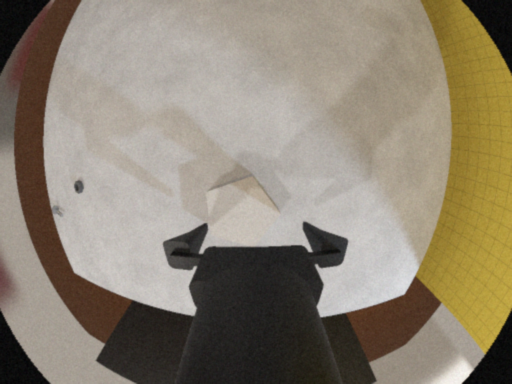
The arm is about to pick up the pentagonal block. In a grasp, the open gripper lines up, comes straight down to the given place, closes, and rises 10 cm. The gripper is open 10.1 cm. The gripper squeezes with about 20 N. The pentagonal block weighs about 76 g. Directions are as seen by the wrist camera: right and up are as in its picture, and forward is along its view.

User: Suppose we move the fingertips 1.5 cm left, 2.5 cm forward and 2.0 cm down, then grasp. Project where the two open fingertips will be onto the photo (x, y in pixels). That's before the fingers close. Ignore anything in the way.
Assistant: (202, 238) and (284, 237)

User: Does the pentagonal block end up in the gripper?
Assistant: No.
